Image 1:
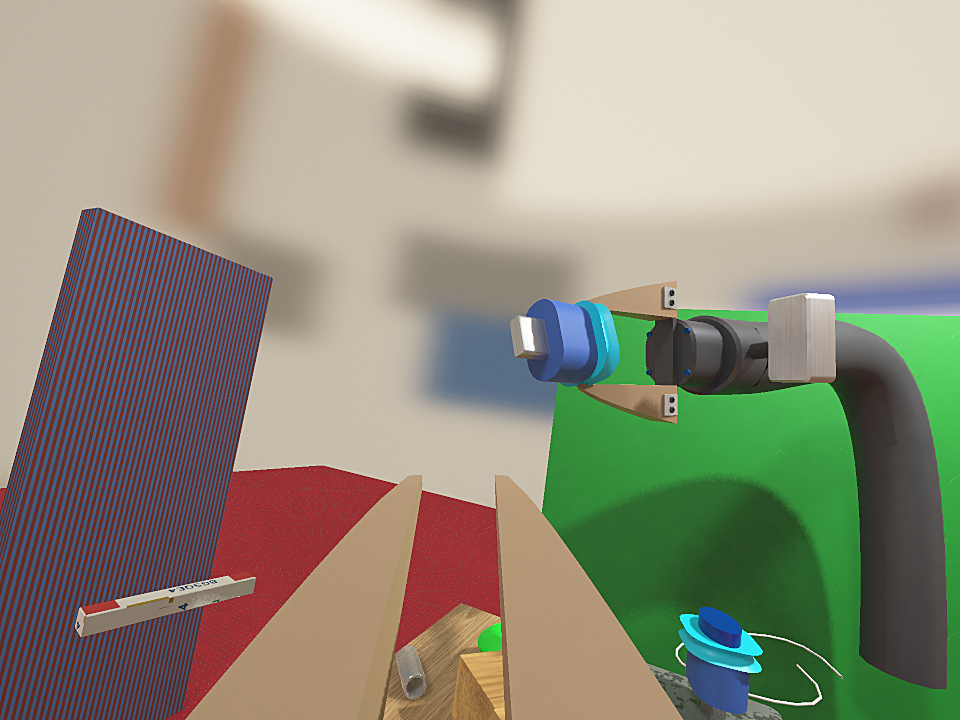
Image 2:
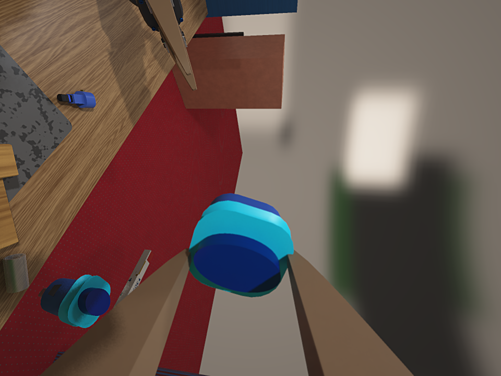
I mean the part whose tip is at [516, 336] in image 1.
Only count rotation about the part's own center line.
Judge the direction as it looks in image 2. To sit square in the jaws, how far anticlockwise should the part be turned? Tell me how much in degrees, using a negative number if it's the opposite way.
18
